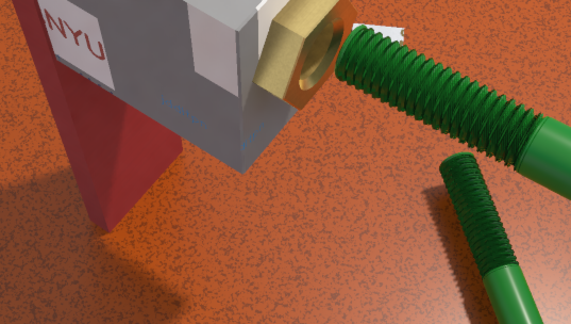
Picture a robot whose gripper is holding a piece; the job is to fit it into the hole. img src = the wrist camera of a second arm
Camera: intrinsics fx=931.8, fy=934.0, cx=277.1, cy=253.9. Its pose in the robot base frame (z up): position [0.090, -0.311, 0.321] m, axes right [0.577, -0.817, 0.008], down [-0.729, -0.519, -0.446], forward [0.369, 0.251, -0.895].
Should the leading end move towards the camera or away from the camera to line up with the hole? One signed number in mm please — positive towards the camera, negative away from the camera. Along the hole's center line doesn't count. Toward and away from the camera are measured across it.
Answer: 5
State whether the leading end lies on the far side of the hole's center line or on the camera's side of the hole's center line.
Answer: Far side
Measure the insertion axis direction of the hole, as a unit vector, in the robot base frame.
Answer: [0.00, 1.00, 0.00]
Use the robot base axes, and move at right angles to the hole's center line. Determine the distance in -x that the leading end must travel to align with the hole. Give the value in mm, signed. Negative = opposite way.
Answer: 6
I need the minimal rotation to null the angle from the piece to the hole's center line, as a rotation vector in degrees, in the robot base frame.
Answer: [3, 0, 0]
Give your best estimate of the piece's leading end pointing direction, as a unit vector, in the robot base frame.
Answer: [-0.01, 1.00, -0.05]
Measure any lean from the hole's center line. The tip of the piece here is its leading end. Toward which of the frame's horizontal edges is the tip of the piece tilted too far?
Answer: Toward the bottom edge
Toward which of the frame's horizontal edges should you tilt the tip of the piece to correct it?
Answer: Toward the top edge
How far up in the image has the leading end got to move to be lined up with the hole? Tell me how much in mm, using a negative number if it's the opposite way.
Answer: -4
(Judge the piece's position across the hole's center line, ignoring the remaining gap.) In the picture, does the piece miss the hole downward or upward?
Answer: It misses upward in the picture.
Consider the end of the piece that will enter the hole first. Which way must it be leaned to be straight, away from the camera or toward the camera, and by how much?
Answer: Toward the camera, 2°
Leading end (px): [349, 51]
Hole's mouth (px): [322, 54]
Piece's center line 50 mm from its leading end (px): [520, 138]
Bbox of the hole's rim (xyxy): [303, 25, 339, 83]
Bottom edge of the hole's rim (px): [306, 83]
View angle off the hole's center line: 72 degrees
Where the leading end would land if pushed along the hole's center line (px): [334, 43]
